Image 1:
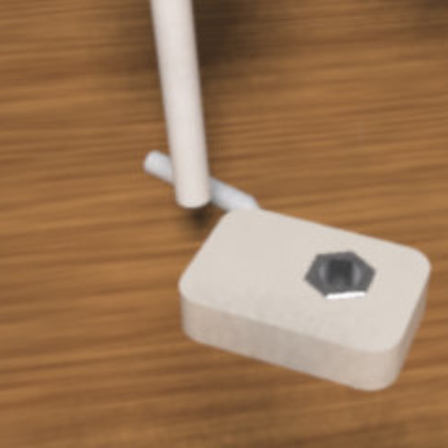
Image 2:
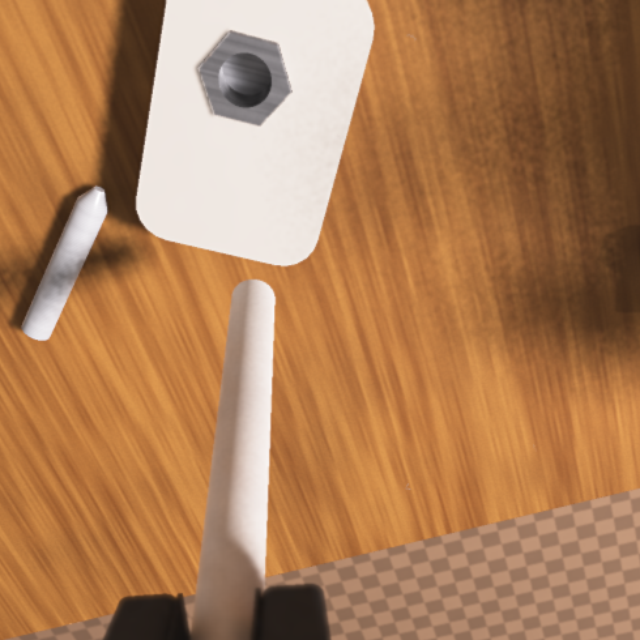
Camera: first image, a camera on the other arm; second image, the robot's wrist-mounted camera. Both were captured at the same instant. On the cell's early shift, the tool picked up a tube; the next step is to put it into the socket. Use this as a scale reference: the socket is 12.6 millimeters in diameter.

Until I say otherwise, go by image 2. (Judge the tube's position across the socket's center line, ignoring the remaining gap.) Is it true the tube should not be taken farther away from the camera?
Yes
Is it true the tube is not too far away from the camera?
No
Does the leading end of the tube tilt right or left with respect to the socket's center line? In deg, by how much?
1 degree left
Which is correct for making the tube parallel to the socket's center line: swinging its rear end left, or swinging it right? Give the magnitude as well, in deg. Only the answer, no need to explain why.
1 degree left
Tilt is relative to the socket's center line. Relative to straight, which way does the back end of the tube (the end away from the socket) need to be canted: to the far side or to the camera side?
Camera side
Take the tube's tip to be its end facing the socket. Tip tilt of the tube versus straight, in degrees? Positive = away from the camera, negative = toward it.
-2°
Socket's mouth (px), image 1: (340, 273)
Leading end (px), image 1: (193, 196)
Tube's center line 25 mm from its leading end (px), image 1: (185, 126)
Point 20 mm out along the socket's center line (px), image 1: (343, 223)
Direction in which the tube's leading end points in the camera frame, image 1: [0.00, 0.78, 0.63]
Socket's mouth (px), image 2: (245, 80)
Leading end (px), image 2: (253, 298)
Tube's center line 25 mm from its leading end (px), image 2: (248, 354)
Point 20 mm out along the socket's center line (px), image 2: (239, 102)
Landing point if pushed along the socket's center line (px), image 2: (258, 253)
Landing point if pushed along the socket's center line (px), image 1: (197, 264)
